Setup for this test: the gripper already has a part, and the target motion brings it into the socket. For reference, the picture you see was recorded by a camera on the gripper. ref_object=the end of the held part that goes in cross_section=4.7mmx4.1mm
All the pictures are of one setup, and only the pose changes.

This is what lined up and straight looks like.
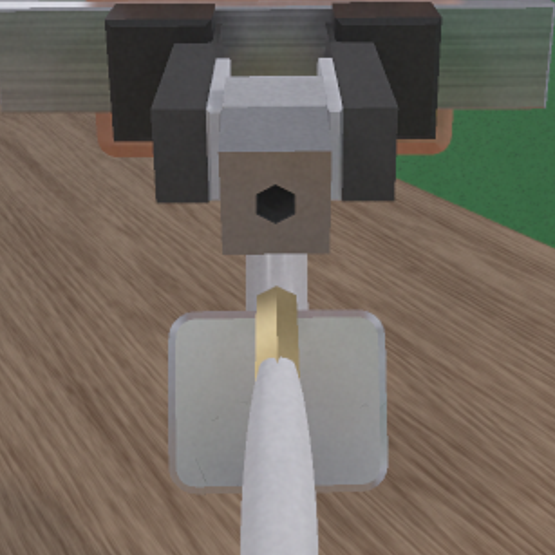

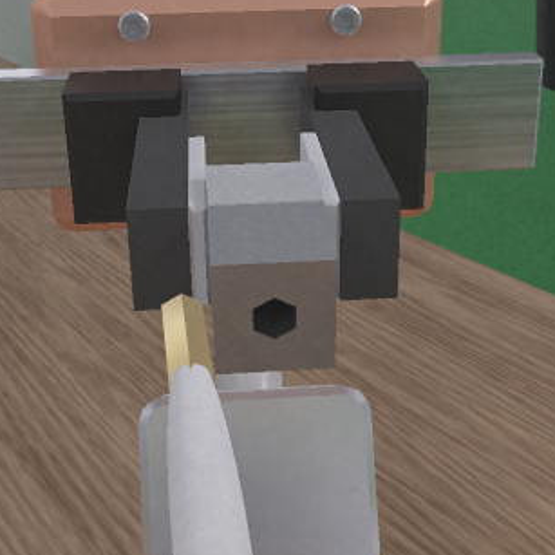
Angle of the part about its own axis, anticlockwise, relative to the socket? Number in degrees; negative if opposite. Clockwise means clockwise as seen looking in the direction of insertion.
0
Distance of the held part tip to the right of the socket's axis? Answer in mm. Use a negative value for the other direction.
-9.6
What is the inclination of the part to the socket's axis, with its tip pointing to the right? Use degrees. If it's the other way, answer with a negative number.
-4
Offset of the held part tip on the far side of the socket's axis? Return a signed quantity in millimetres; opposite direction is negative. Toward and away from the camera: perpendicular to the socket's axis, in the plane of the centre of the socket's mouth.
-3.5
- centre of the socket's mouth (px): [274, 318]

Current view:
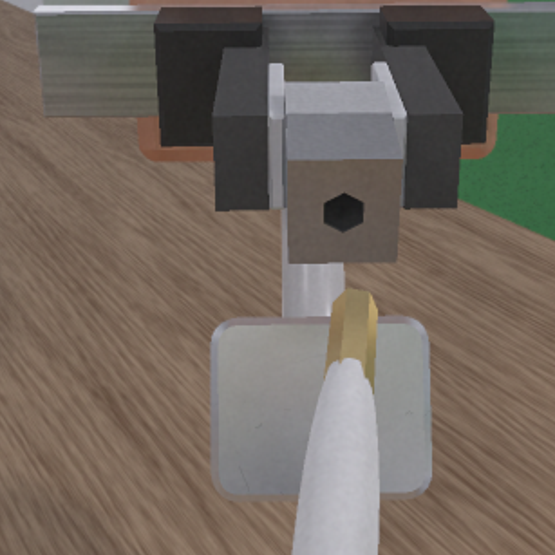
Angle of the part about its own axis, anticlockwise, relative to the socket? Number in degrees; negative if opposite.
22
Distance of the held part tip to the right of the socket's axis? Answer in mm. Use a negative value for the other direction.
0.0
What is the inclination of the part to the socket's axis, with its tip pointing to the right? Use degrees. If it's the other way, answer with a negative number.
6
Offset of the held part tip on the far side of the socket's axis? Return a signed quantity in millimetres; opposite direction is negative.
0.1
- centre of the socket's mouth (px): [343, 212]

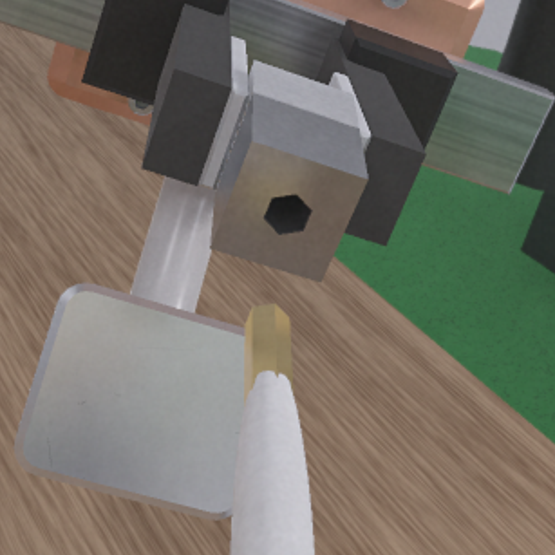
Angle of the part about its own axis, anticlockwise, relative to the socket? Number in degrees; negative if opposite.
0
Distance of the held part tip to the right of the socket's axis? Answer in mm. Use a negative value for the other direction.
-2.3
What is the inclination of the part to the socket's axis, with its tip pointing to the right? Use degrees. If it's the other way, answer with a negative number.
-1
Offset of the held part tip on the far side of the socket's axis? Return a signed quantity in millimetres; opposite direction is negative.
6.5
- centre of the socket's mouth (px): [287, 214]

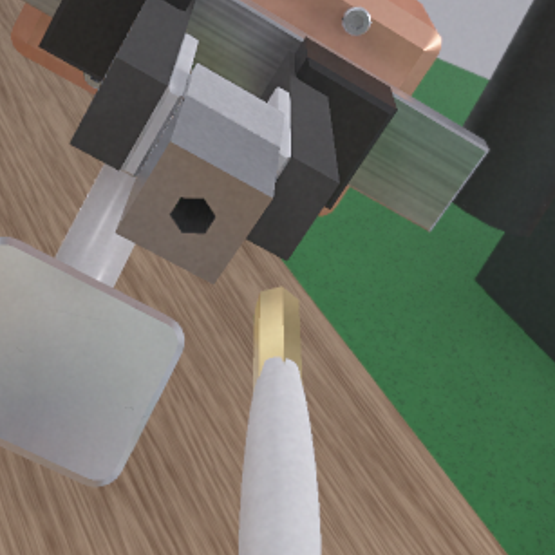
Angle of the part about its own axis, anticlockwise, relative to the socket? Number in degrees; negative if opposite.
16
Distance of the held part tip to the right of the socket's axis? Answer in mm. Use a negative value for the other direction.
10.7
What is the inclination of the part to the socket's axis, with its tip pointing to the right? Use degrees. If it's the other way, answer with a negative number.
-4
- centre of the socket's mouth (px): [192, 215]

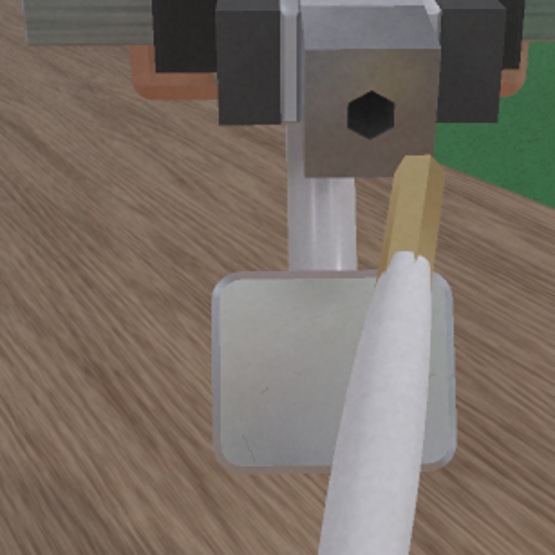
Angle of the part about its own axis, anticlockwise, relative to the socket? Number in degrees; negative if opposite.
-20
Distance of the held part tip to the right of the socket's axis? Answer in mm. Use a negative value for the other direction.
3.4
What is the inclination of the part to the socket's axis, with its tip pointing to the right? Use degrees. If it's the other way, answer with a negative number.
16
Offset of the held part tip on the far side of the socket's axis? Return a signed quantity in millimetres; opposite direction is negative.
1.7
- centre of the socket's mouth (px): [370, 115]

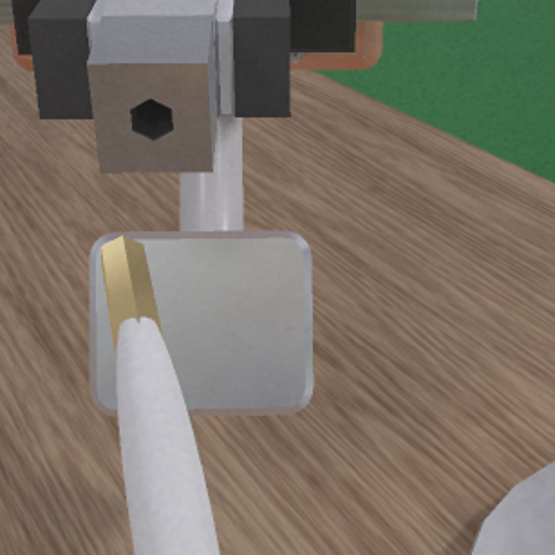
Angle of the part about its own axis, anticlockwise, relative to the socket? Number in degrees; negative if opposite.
-6
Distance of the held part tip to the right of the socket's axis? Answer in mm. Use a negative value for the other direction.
-0.5
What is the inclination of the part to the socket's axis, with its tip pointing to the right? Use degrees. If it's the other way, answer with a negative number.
-13
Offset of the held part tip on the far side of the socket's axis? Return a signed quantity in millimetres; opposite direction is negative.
2.7
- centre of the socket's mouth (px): [152, 119]

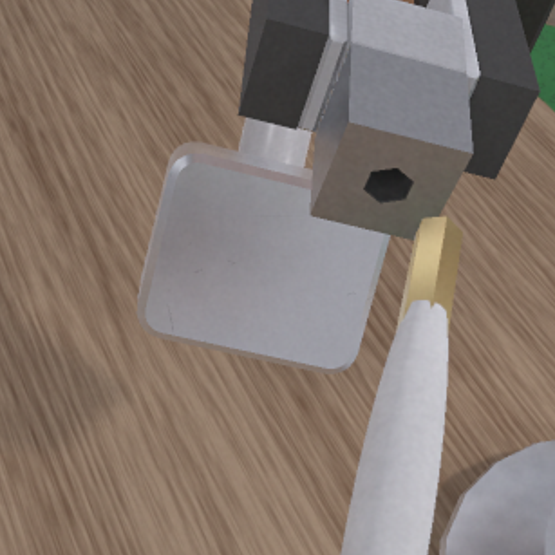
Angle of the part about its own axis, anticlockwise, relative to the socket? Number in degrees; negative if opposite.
2
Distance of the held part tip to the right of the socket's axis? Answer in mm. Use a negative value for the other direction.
5.0
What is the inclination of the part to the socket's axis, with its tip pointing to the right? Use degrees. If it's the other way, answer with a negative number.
8
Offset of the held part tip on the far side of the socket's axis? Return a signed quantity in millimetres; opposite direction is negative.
-2.6
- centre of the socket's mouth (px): [388, 185]
